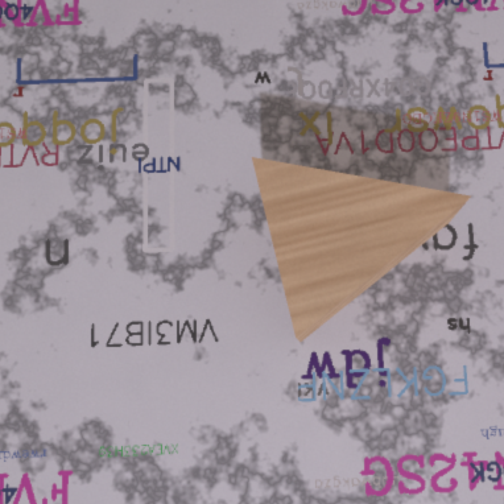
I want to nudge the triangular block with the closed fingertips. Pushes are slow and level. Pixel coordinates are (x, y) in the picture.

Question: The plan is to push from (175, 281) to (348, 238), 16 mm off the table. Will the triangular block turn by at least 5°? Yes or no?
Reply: No
